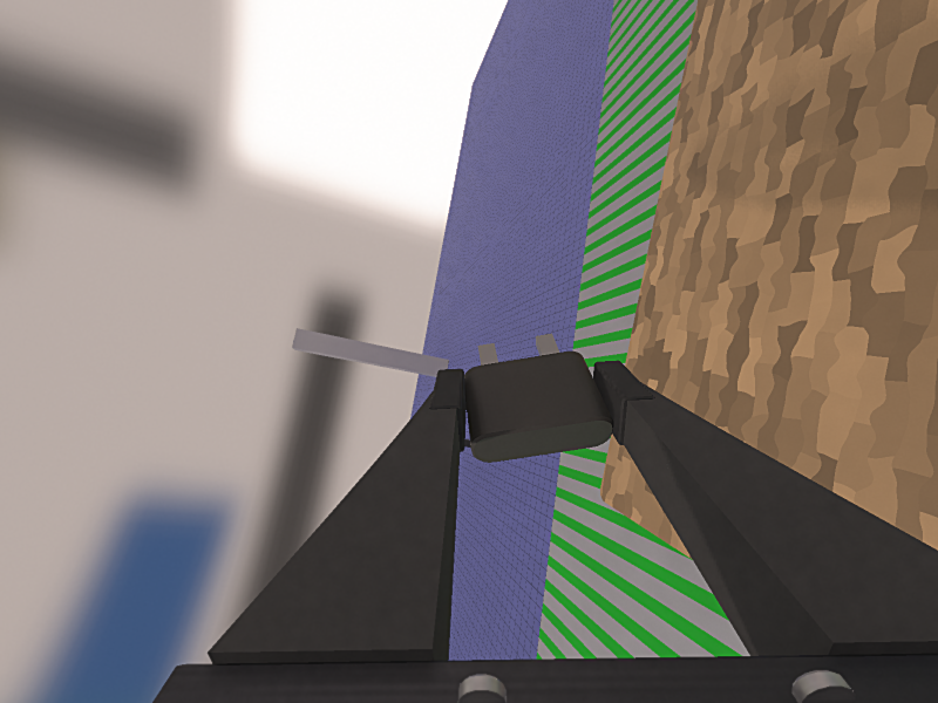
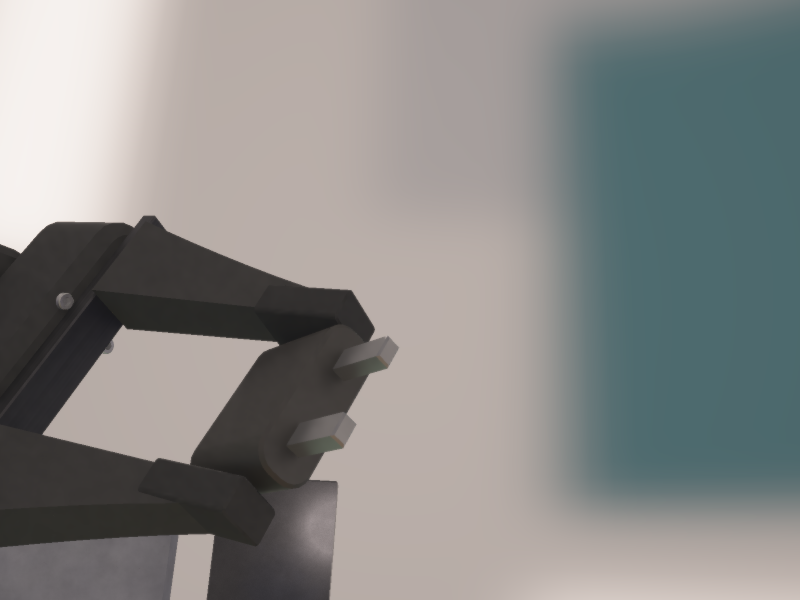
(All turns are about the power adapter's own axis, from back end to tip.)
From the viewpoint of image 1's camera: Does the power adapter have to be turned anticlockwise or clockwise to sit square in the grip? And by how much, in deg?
clockwise, 4°

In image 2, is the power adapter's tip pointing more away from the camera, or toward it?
toward
